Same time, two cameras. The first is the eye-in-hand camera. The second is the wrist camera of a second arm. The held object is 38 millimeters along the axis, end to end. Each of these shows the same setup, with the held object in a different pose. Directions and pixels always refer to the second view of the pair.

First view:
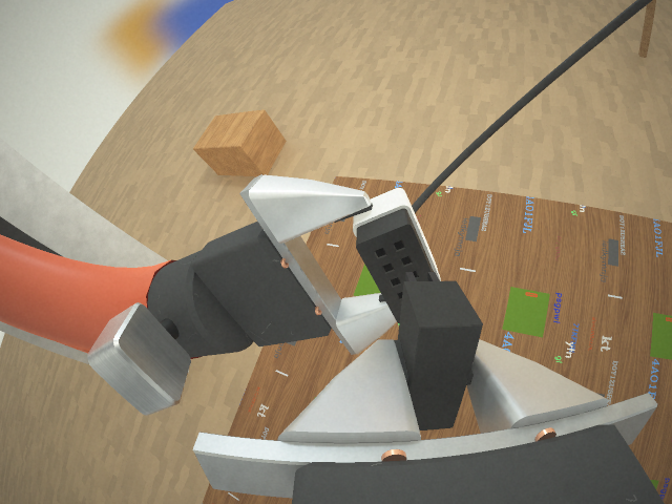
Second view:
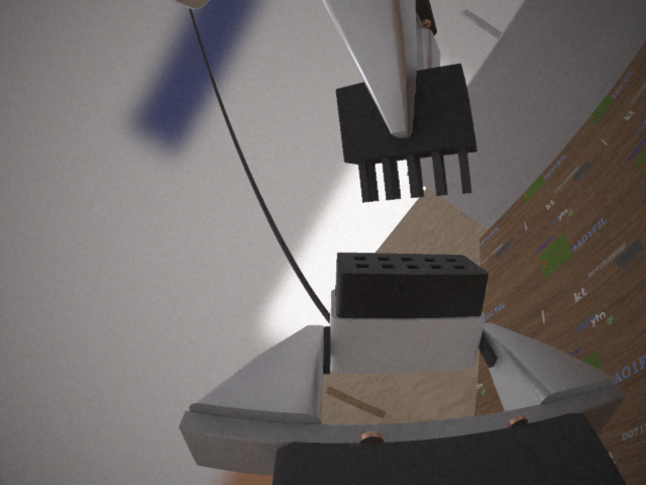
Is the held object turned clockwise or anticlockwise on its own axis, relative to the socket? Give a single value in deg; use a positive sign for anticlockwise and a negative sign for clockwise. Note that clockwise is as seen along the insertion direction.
-27
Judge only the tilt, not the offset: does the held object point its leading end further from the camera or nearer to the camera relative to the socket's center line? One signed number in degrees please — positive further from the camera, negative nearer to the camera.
-4
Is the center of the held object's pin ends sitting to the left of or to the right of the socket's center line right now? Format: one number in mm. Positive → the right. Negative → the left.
1
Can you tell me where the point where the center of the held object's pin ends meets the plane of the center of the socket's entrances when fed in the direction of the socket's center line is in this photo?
[412, 261]
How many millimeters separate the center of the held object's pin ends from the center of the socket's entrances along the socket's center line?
21 mm

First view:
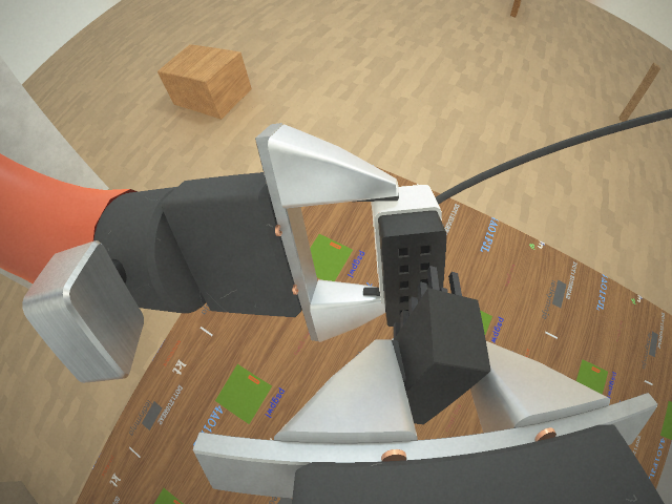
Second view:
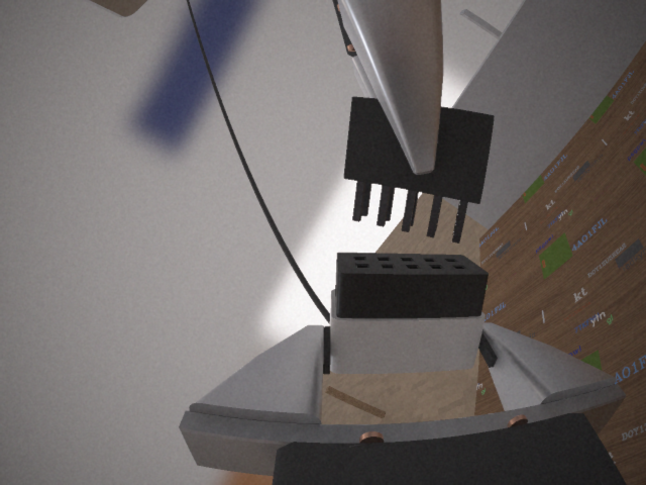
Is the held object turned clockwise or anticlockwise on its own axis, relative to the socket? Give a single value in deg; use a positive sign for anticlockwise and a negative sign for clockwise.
-22
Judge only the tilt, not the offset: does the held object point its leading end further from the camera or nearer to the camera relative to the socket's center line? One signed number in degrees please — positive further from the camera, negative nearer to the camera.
5
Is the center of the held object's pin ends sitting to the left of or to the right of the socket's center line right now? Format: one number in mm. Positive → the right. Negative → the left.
-2
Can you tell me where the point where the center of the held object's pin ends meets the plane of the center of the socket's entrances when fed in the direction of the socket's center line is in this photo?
[404, 261]
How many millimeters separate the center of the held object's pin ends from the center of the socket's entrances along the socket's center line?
11 mm
